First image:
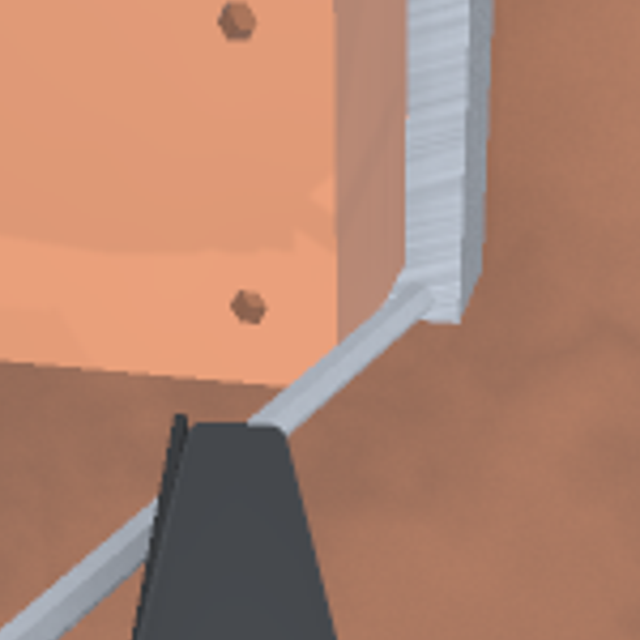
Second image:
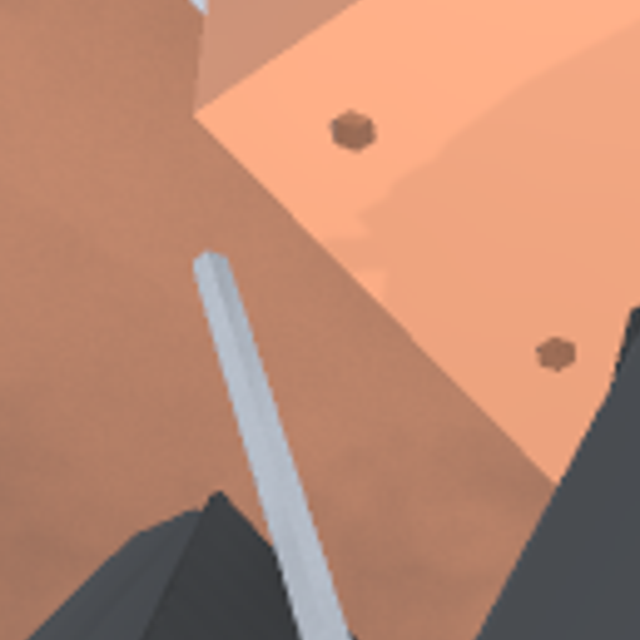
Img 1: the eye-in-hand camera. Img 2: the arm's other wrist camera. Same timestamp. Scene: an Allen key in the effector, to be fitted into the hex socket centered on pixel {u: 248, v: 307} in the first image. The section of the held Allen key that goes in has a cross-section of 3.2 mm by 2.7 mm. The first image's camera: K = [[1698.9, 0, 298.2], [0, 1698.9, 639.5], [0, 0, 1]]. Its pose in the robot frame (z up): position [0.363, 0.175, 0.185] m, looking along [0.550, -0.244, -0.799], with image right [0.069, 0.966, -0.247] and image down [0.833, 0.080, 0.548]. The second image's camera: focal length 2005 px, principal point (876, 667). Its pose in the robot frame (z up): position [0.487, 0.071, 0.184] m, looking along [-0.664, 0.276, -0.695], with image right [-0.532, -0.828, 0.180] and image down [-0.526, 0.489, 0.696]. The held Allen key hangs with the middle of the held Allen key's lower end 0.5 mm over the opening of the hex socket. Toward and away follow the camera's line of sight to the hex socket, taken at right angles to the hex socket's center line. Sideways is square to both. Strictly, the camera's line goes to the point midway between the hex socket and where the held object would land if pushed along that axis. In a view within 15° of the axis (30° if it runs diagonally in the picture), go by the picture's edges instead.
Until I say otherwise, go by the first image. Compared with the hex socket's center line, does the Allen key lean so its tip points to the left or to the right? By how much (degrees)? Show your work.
Tip at (420, 296)
50 mm back along its center line: (131, 546)
If it were straight, that would be at (283, 574)
The difference has a component of 143.9 px to the left
At about 14.18 px/mm, that's 143.9 / 14.18 = 10.1 mm
Its rear end leans asin(10.1 / 50) = 12° that way, so its tip points to the right
Final answer: right, 12°
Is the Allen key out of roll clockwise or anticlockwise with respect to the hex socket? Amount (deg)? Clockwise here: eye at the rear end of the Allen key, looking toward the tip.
Hard to tell from this view: probably between 21° clockwise and 11° anticlockwise. I'd look again from closer, or from another side.
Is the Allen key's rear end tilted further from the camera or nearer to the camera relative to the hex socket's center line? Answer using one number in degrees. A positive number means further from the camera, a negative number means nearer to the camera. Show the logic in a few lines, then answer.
Tip at (420, 296)
50 mm back along its center line: (131, 546)
If it were straight, that would be at (283, 574)
The difference has a component of 65.4 px further from the camera
At about 11.45 px/mm, that's 65.4 / 11.45 = 5.7 mm
Its rear end leans asin(5.7 / 50) = 7° that way, so its tip points nearer to the camera
Final answer: 7
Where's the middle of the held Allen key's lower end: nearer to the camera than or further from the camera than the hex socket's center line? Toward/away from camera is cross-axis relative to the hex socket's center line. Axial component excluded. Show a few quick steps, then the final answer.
The first image: tip at (420, 296), hex socket at (248, 307)
The second image: tip at (211, 267), hex socket at (353, 131)
Let g be the gap along the axis, d the offset away from the first image's camera, and s the offset to the right in the first image
s ≈ 13.4 mm
In the first image it looks -10.0 mm out along the axis: 0.47 g + 0.88 d - 0.08 s = -10.0
In the second image it looks 11.5 mm out along the axis: 0.49 g - 0.85 d + 0.17 s = 11.5
Solving: g = 0.6 mm, d = -10.5 mm
Final answer: nearer
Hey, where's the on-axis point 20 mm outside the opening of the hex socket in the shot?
(186, 397)
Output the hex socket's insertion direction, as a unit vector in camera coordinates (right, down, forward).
[0.25, -0.55, 0.80]
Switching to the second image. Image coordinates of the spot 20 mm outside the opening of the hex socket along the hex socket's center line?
(352, 274)
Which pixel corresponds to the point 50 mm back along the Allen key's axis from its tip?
(314, 603)
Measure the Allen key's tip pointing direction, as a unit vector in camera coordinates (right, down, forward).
[-0.37, -0.57, 0.73]
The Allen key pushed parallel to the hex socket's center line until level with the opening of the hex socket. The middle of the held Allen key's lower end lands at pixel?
(211, 264)
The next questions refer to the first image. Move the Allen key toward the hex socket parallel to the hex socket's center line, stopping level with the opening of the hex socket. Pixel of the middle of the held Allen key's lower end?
(421, 294)
